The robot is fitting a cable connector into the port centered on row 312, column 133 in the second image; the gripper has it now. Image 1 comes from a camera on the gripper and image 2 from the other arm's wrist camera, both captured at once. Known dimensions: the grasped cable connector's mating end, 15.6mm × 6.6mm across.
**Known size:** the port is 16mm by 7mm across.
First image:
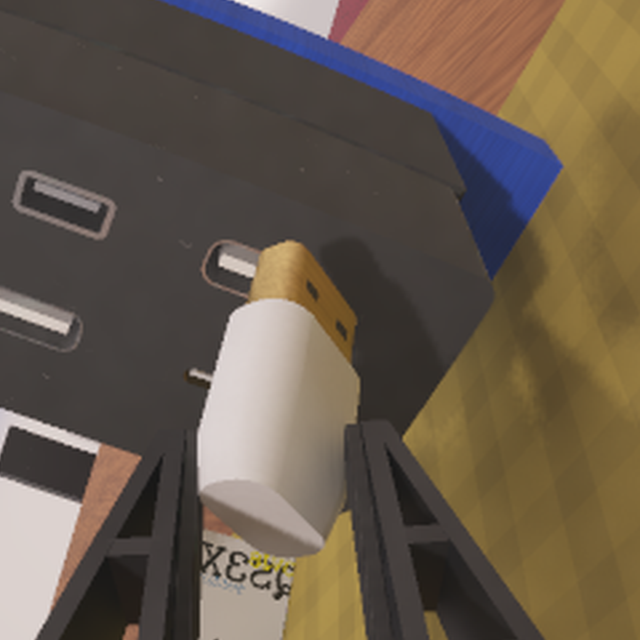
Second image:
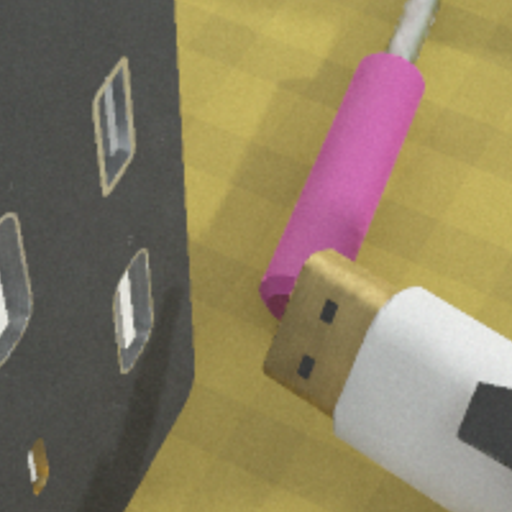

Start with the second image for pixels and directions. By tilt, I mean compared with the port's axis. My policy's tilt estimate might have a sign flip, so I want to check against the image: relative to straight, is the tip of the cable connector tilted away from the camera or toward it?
The tip is tilted away from the camera.

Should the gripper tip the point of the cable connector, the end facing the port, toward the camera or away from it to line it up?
Toward the camera

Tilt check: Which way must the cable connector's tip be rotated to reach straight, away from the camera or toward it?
The tip must be rotated 11° toward the camera.

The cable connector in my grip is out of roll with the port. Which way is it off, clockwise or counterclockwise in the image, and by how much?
Clockwise, by 36°.

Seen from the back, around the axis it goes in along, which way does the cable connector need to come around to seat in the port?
Counterclockwise

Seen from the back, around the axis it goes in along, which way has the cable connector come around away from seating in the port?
Clockwise

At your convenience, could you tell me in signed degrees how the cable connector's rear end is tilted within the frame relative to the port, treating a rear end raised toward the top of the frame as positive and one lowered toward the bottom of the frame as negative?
-11°

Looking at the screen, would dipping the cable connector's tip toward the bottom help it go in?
Yes

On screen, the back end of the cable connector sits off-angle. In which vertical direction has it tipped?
Down

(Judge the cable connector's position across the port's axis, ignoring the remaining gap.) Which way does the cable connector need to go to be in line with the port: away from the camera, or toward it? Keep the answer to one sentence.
It needs to go toward the camera.

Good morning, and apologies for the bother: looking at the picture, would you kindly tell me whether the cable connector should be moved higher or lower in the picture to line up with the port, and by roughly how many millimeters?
Lower, by 6.3 mm

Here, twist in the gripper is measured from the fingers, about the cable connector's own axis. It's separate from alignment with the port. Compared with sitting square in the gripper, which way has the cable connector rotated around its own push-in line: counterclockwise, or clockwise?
It has rotated counterclockwise, by 31 degrees.
